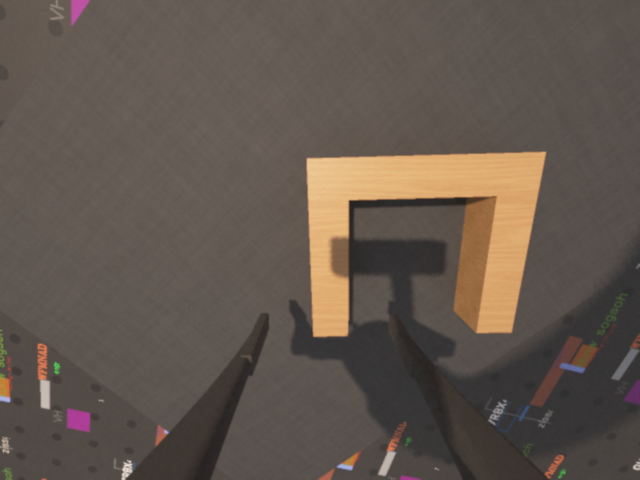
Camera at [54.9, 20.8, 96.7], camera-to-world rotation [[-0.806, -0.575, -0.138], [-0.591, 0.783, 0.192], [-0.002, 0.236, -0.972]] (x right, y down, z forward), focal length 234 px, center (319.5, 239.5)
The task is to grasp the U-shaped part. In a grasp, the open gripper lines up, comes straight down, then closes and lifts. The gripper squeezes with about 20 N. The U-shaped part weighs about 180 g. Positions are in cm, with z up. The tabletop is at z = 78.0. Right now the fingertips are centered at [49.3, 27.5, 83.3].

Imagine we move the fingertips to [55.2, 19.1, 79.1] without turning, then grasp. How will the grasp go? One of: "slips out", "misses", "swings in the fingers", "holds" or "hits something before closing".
hits something before closing

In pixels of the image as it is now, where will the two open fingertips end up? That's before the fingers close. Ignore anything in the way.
[276, 159] and [384, 161]

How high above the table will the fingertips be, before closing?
1.1 cm
